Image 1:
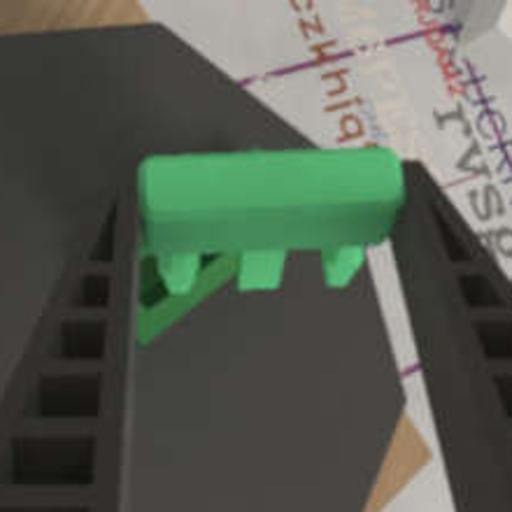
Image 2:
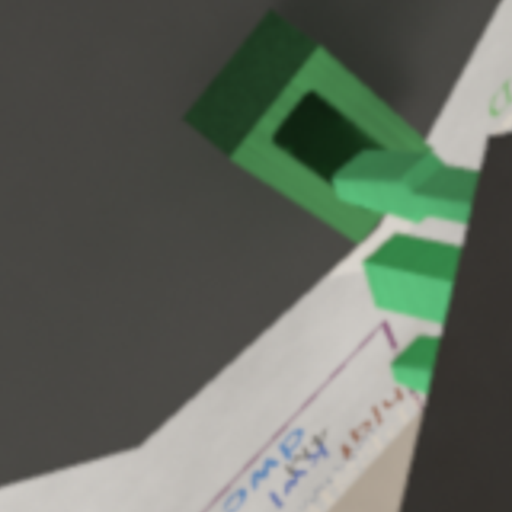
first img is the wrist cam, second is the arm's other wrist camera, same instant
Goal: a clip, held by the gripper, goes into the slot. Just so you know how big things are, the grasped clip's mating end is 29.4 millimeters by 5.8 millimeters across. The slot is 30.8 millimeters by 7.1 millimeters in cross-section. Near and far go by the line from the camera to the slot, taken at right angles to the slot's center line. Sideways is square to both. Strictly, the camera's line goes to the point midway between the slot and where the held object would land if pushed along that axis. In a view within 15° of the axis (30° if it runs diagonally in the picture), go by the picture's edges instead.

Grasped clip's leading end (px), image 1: (256, 270)
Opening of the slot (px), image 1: (203, 240)
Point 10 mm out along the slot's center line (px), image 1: (233, 227)
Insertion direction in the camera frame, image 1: [-0.45, 0.37, 0.81]
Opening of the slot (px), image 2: (341, 153)
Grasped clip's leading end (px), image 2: (381, 268)
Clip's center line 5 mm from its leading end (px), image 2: (418, 277)
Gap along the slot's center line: 13.7 mm
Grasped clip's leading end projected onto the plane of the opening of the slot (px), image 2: (292, 195)
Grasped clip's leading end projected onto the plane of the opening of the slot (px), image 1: (213, 287)
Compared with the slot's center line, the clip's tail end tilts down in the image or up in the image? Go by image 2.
Up
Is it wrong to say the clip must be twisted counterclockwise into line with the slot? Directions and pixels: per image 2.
No
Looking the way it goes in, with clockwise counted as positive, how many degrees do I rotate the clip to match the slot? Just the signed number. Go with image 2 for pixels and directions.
-36
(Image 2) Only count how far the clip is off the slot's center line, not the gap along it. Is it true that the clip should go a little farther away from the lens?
Yes
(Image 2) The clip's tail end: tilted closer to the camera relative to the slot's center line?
Yes
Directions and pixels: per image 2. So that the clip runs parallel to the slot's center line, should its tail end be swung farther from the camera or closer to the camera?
Farther
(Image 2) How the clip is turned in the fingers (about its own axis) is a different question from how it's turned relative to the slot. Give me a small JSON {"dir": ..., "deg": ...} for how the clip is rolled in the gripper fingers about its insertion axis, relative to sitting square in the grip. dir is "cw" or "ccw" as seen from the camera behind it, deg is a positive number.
{"dir": "ccw", "deg": 3}
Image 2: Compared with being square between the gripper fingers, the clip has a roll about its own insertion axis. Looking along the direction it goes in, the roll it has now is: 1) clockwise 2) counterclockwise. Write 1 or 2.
2
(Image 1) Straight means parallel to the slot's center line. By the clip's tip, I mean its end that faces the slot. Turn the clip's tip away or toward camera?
toward
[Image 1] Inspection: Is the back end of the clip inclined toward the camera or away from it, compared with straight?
The back end is inclined 22° toward the camera.
